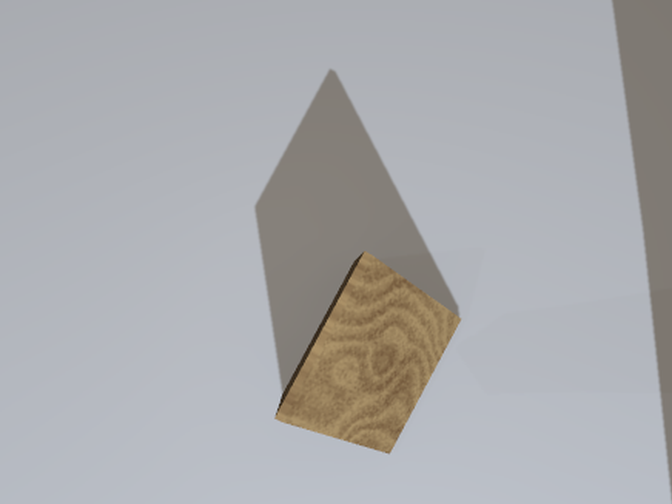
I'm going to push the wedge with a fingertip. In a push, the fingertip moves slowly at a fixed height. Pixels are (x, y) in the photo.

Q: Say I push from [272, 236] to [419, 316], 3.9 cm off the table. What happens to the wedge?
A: It slides, and turns clockwise by about 50° (seen from above).
